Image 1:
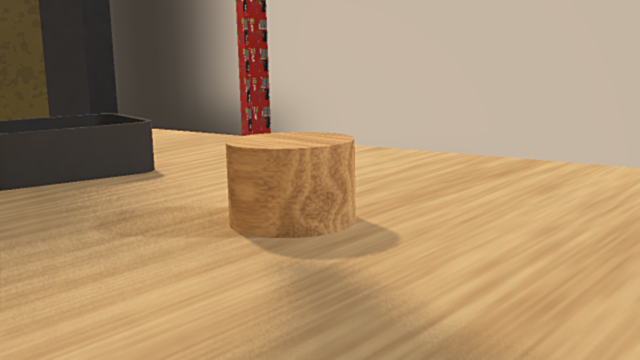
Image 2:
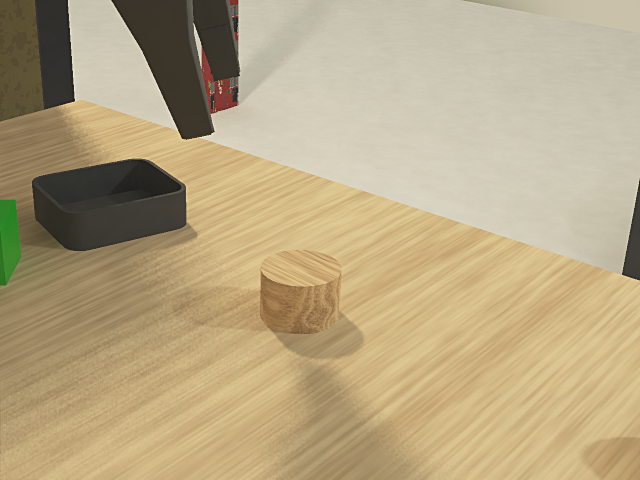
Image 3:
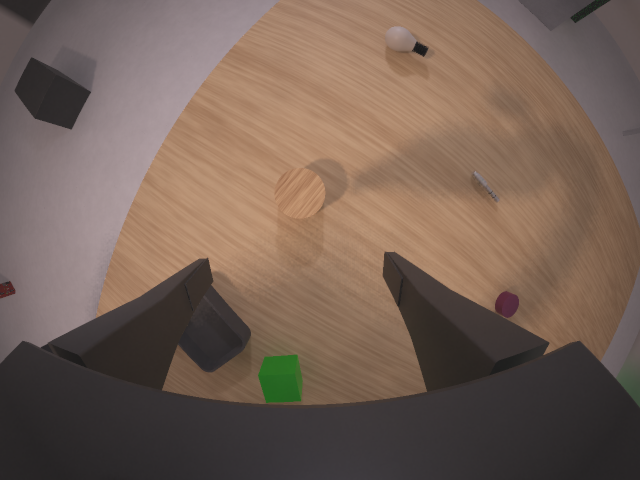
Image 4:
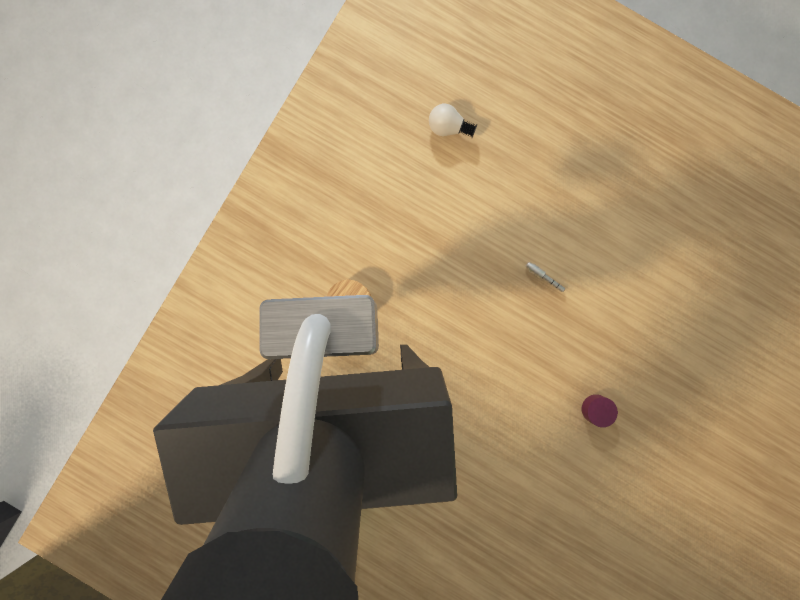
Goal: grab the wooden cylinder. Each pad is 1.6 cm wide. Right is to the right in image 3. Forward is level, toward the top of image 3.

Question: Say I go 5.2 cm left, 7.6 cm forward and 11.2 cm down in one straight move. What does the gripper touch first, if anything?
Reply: The wooden cylinder
